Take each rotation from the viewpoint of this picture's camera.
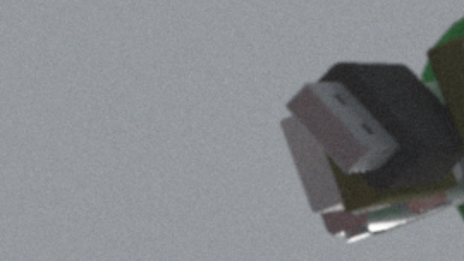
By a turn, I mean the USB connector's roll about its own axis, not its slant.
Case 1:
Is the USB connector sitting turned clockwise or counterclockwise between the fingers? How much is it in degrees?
Counterclockwise, 23.2 degrees
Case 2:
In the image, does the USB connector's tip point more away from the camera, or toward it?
Toward
